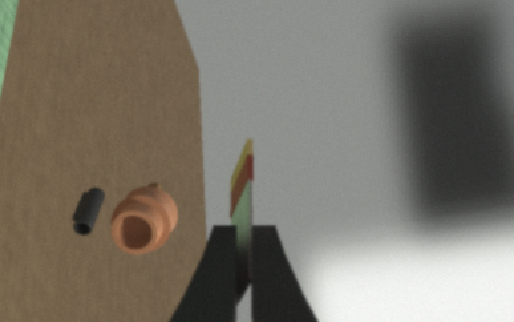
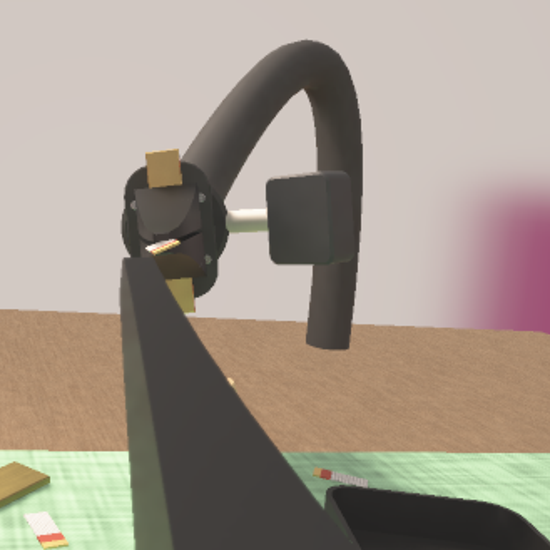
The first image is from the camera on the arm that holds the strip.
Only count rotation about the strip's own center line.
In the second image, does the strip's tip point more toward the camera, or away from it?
Toward
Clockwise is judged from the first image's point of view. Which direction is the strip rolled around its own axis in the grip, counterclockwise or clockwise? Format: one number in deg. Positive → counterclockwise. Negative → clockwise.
-16
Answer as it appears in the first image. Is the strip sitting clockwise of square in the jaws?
Yes
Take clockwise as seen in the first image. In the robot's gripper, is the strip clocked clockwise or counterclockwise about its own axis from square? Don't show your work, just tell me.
Clockwise
